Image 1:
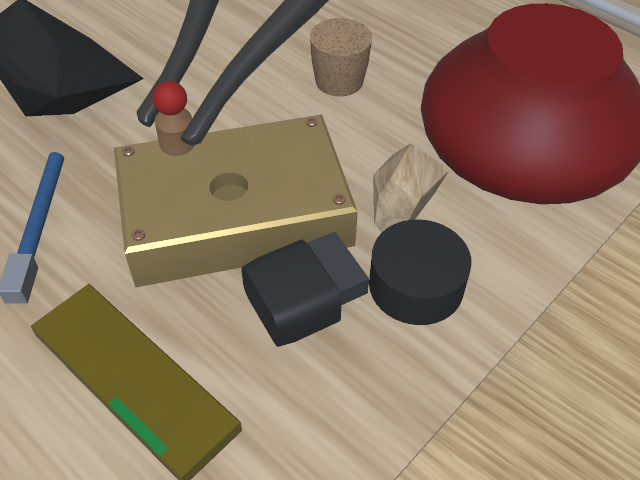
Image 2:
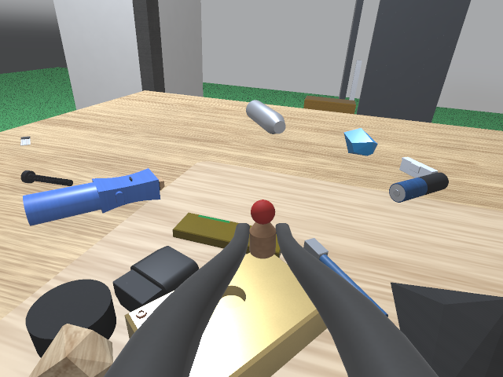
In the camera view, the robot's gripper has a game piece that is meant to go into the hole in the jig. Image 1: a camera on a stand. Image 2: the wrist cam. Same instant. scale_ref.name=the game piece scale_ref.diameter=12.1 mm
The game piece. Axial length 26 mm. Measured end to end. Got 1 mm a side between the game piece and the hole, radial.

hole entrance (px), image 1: [228, 186]
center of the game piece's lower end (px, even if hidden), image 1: [177, 143]
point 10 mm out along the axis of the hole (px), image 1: [226, 167]
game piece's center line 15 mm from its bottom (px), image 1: [172, 111]
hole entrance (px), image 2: [231, 296]
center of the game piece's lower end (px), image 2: [262, 251]
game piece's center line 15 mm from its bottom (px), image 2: [262, 223]
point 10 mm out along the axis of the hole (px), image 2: [231, 280]
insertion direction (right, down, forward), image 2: [-0.06, 0.88, 0.46]
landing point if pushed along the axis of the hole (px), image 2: [259, 285]
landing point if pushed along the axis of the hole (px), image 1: [185, 187]

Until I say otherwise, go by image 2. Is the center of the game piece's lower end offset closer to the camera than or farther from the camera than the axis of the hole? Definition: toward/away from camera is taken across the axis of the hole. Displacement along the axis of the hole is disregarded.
farther

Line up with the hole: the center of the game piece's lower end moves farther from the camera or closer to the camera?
closer

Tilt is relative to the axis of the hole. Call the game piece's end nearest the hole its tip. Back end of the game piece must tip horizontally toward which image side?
Right

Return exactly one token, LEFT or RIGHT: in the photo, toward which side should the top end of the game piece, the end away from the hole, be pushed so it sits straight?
RIGHT

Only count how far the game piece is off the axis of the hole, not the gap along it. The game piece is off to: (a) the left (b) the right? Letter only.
b

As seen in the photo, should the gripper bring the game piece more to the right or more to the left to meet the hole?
It should bring it more to the left.

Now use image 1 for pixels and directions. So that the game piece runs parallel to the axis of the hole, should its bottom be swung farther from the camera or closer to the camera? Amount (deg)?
4 degrees closer

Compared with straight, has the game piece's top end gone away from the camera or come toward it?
Toward
